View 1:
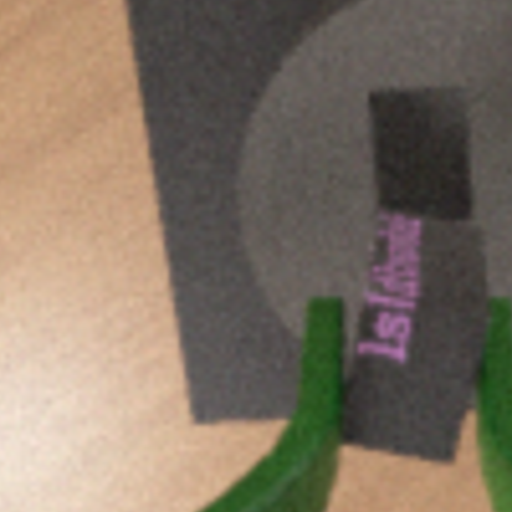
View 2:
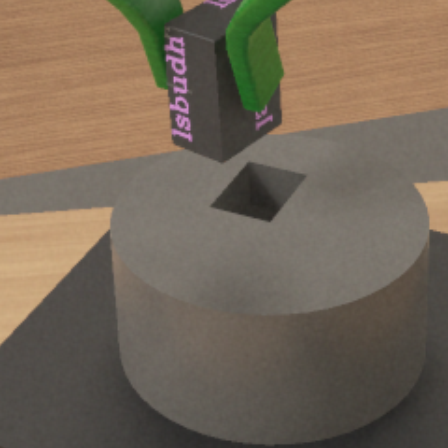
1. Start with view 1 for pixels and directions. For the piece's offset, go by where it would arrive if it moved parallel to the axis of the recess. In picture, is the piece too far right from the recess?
No
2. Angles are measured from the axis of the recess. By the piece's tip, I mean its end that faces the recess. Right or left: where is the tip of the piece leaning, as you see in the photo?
right
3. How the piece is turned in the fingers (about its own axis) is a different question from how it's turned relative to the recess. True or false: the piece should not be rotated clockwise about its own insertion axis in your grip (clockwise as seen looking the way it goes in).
True
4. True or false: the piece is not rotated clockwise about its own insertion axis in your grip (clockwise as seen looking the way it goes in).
False
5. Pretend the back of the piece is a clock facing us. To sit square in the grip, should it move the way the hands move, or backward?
It should move backward, 11°.
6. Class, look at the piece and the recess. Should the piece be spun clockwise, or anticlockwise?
anticlockwise
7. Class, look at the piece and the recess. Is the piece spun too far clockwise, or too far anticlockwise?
clockwise
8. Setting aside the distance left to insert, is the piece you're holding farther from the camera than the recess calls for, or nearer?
Farther
